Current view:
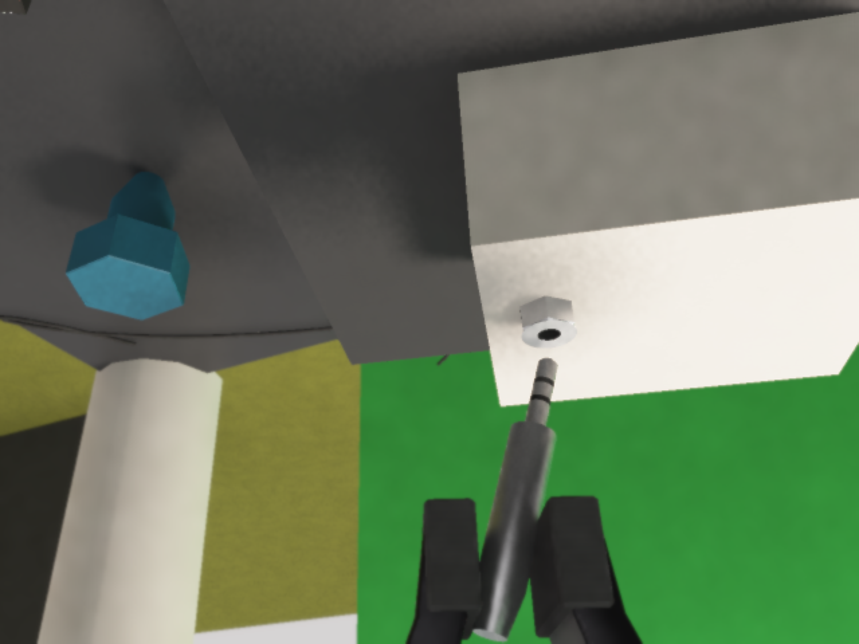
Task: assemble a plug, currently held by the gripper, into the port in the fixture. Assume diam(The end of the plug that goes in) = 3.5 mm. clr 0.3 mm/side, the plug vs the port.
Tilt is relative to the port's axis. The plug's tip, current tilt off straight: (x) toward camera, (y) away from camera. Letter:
y

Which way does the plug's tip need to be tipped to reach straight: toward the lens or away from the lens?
Toward the lens, by 5°.

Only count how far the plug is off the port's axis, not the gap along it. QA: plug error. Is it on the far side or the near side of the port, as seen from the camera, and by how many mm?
Far side, 3.6 mm

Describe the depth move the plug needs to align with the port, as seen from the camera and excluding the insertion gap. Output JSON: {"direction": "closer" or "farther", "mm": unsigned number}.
{"direction": "closer", "mm": 3.6}

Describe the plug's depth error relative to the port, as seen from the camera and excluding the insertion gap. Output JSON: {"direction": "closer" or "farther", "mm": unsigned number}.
{"direction": "farther", "mm": 3.6}

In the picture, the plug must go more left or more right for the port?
More right

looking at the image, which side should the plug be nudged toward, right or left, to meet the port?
right

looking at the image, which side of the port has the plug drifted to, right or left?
left

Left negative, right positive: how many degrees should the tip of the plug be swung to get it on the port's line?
-16°
